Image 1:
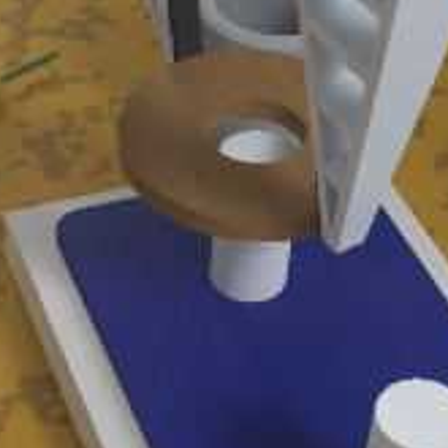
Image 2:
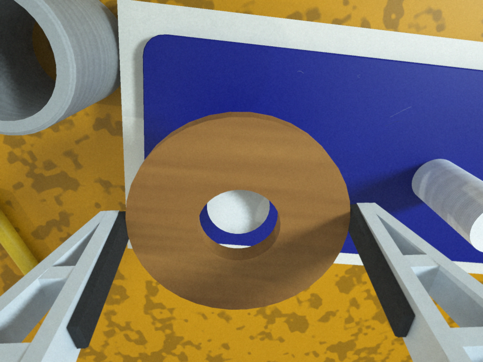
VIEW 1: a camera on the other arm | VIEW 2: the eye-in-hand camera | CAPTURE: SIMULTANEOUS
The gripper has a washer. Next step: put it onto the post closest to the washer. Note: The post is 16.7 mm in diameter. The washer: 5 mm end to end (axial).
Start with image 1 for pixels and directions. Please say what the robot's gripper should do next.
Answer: It's lined up and straight, so slide it straight on.
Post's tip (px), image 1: (259, 155)
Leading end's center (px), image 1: (253, 150)
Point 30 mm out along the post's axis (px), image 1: (270, 33)
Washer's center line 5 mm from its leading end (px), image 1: (255, 130)
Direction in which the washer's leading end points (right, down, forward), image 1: [0.03, 0.72, 0.69]
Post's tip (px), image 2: (238, 207)
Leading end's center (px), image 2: (238, 216)
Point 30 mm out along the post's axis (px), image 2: (240, 286)
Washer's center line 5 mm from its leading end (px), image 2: (239, 226)
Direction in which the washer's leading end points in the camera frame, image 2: [-0.03, -0.42, 0.91]
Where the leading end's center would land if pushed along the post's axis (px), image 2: (238, 212)
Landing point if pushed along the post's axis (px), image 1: (253, 157)
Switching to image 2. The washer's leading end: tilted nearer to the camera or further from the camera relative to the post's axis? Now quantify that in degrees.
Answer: 0.6° nearer
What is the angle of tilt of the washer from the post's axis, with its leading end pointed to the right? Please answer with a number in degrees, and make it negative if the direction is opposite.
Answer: -0.7
